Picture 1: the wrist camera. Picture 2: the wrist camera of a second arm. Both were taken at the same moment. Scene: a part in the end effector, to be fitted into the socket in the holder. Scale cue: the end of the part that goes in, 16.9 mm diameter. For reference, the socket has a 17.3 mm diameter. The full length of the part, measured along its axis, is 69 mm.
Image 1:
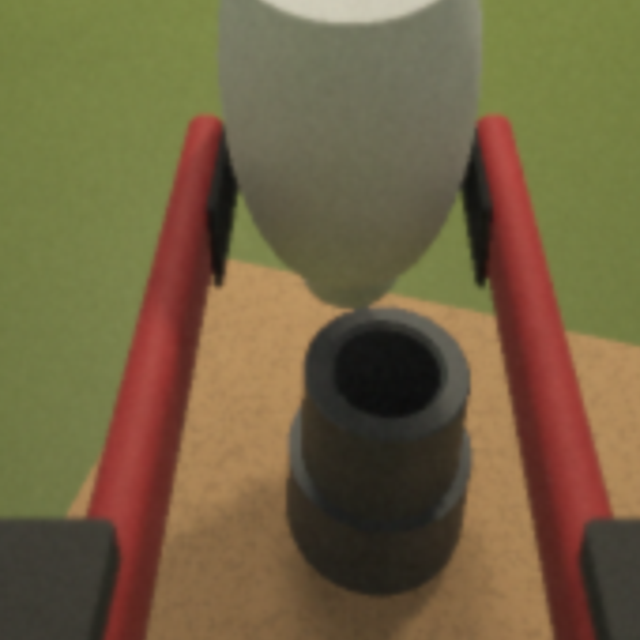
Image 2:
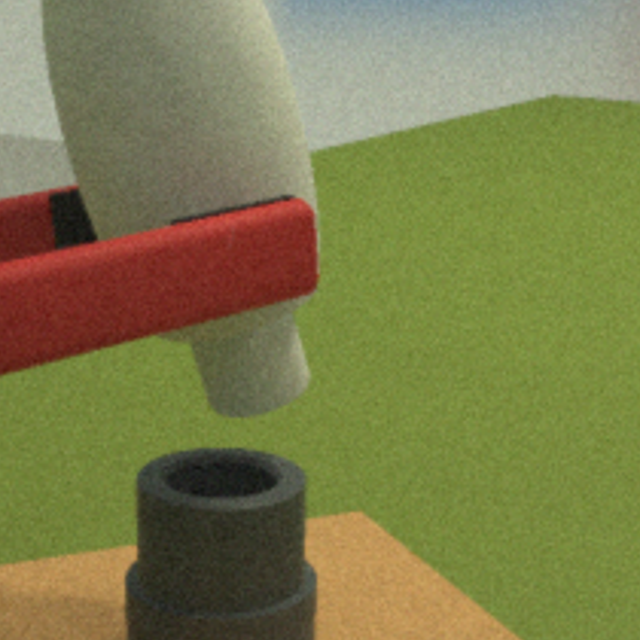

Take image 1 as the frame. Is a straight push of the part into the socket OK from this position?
No. Tilt the part's upper end 17 deg away from the viewer, pivoting on its leading end. Shift the part 7.4 mm to the right and 11.4 mm toward the viewer. Then guide it straight in.
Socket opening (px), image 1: (387, 366)
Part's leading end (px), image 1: (349, 264)
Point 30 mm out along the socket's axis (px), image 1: (401, 214)
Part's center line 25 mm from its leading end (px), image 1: (349, 172)
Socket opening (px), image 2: (221, 475)
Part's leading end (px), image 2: (260, 392)
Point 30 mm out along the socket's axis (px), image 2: (222, 286)
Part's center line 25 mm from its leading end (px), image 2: (218, 250)
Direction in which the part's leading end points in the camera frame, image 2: [0.25, 0.85, 0.46]
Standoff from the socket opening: 9.7 mm
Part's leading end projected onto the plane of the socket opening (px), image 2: (259, 449)
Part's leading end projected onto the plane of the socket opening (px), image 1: (346, 308)

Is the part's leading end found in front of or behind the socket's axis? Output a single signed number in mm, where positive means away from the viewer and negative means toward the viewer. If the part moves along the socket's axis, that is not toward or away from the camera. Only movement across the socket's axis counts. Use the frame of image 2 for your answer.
12.2

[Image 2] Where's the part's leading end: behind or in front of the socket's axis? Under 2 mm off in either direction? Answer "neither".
Behind
